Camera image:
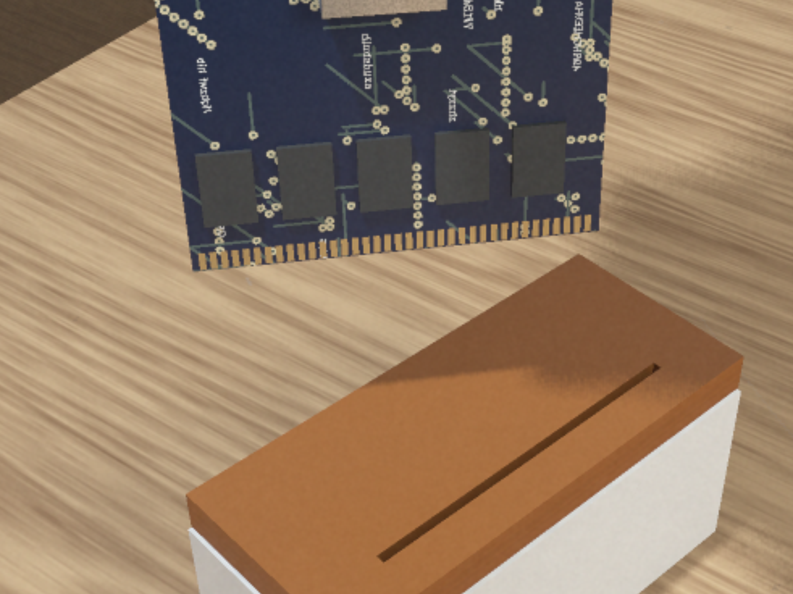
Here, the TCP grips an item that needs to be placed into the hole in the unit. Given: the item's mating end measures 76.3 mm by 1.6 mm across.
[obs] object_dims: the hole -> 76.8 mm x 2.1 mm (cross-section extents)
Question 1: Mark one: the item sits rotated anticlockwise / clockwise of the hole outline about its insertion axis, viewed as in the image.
clockwise
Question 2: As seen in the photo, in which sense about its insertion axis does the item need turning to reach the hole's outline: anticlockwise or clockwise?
anticlockwise
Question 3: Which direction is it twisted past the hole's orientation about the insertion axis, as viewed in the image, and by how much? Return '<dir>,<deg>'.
clockwise,33.2
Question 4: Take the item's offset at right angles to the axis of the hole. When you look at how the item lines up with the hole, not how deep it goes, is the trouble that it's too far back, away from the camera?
Yes
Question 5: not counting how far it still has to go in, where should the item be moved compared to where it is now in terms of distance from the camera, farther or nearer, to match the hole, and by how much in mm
nearer, 15 mm
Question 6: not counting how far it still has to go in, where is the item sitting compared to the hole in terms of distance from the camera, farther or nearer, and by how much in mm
farther, 15 mm
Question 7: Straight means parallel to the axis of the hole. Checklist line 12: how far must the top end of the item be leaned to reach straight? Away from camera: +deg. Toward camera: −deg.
-4.6°
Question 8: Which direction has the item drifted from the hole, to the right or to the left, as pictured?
It has drifted to the left.
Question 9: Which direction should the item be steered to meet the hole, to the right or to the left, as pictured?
It should be steered to the right.
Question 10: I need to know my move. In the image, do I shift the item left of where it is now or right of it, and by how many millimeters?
Right of it, 25 mm
